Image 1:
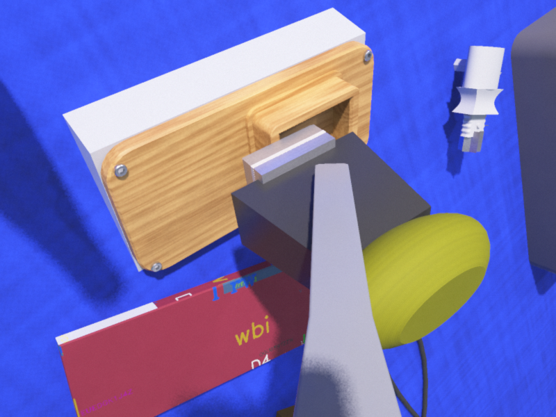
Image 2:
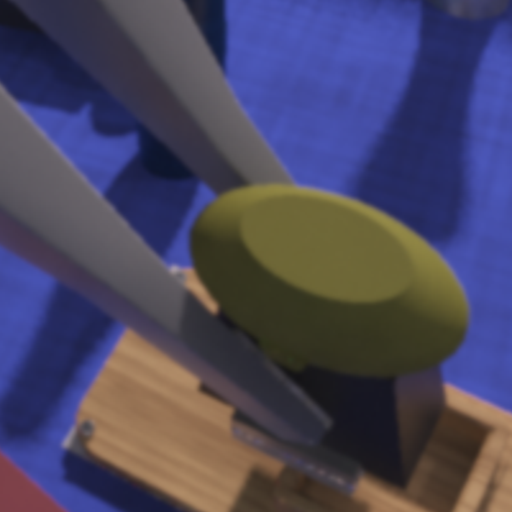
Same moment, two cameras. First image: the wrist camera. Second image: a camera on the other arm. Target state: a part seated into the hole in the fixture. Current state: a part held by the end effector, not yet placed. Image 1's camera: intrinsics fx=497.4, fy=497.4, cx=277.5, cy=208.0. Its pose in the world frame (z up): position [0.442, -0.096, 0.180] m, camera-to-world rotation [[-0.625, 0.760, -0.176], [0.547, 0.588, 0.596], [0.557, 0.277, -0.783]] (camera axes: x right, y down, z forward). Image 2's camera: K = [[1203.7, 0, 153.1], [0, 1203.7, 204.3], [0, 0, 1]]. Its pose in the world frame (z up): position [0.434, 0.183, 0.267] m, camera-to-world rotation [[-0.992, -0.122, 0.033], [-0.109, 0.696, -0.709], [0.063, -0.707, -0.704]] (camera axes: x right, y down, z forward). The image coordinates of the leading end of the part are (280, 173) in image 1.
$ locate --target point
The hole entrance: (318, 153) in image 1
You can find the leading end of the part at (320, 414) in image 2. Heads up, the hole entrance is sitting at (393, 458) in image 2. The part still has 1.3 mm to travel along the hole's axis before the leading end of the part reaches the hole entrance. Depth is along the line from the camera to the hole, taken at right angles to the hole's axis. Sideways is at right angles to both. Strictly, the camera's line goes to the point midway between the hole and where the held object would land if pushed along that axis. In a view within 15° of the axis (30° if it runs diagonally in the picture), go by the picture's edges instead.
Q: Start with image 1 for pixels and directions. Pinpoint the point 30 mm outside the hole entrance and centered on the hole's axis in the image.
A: (372, 190)

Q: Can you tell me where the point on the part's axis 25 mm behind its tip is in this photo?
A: (322, 207)

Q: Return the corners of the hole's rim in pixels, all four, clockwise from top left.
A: (281, 134), (351, 99), (349, 168), (286, 204)

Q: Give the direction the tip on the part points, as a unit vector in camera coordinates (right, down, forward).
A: [-0.57, -0.50, 0.65]

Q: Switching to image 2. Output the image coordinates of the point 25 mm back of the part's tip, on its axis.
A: (321, 369)

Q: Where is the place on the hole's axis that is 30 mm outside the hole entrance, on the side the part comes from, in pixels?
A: (404, 414)

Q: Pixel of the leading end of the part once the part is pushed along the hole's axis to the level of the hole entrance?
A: (319, 416)

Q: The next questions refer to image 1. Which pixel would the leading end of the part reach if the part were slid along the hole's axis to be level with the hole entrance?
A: (278, 172)

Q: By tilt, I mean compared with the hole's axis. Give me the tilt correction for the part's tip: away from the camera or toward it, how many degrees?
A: Toward the camera, 3.3°

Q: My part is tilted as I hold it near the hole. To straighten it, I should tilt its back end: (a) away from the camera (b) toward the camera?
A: a

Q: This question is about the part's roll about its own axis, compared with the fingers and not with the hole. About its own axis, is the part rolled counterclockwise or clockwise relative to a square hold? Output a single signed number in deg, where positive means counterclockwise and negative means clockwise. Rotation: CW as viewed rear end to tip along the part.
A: 0.0

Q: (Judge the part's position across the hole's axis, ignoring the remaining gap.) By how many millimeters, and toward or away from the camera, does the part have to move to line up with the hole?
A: 13.0 mm away from the camera.

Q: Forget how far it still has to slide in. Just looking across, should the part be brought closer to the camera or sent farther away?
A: farther away

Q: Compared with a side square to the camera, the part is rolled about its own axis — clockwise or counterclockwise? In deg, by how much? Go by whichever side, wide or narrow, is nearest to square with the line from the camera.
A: 33.7° clockwise
